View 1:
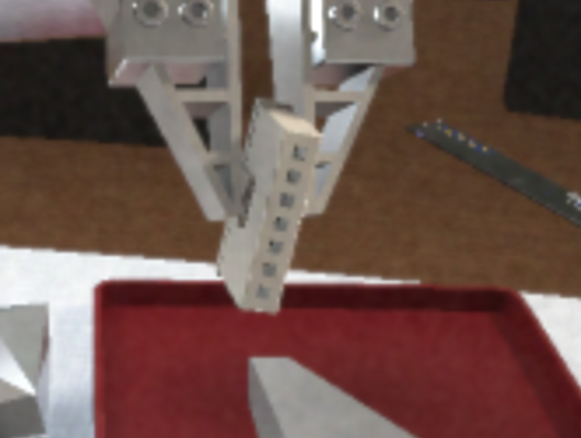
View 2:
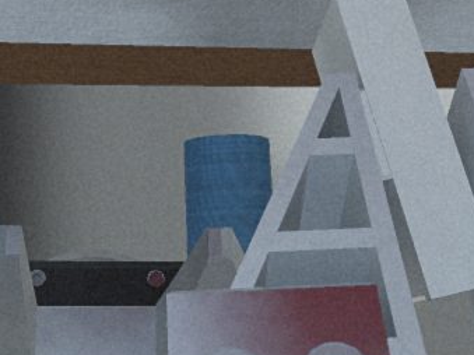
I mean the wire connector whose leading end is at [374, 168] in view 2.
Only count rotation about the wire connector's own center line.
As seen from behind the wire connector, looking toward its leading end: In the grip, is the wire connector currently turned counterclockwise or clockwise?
counterclockwise
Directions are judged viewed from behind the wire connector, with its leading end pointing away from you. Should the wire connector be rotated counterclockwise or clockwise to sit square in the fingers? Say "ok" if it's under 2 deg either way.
clockwise
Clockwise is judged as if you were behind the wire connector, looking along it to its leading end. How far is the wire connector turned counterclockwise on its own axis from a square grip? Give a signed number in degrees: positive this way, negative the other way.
+11
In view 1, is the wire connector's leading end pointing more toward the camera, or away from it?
toward
